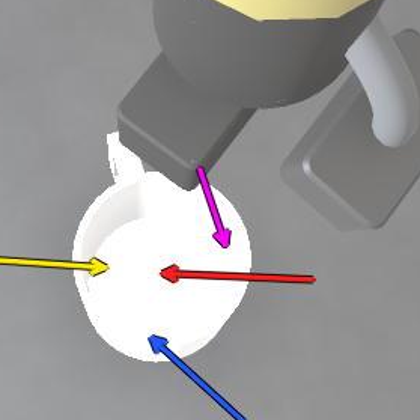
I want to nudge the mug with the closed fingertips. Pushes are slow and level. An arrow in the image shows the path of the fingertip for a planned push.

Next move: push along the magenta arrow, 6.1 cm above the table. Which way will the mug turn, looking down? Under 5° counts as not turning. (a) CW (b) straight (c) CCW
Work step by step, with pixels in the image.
The push goes from (199, 169) to (225, 244).
In the image, it goes mostly down.
The center of mass is at (155, 264). Projected to the push's height, it's at (156, 256).
The push's line passes right of the center of mass.
Pushing down, right of the center of mass, turns it clockwise.
Answer: a
